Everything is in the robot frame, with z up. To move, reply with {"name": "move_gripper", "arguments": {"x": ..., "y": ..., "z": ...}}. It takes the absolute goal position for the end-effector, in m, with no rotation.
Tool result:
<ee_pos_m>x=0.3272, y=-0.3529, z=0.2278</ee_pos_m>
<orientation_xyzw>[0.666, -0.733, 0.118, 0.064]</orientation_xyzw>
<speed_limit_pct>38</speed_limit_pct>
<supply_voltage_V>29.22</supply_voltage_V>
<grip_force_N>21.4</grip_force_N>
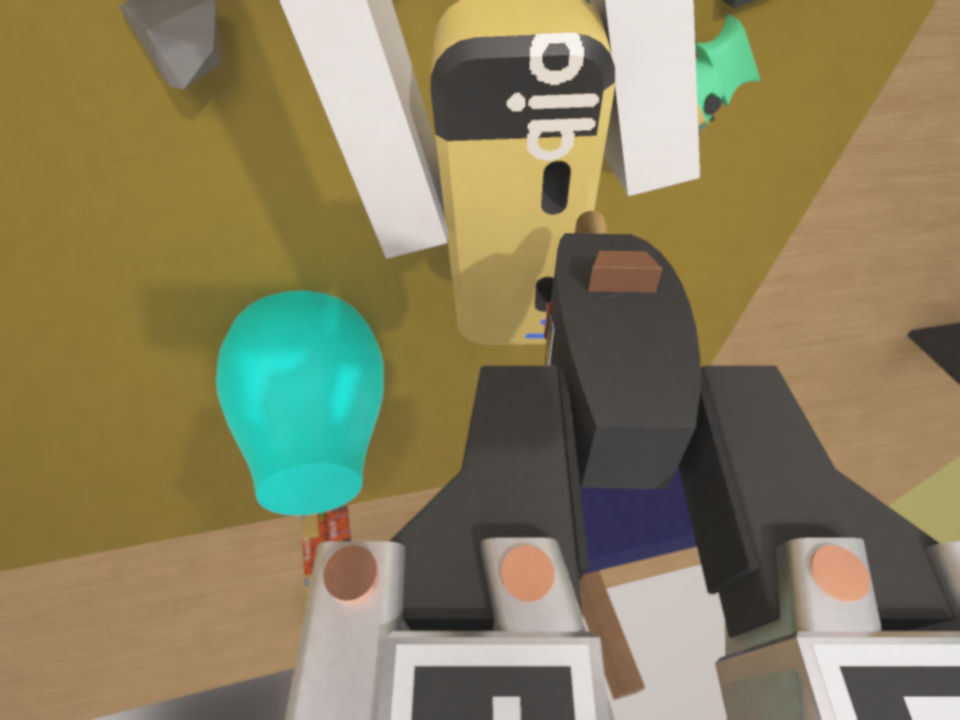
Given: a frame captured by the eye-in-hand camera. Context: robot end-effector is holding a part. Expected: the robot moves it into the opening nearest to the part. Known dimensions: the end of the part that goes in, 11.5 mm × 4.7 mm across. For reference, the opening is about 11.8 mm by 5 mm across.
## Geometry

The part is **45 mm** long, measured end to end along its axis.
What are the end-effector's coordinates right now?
x=0.3272, y=-0.3529, z=0.2278
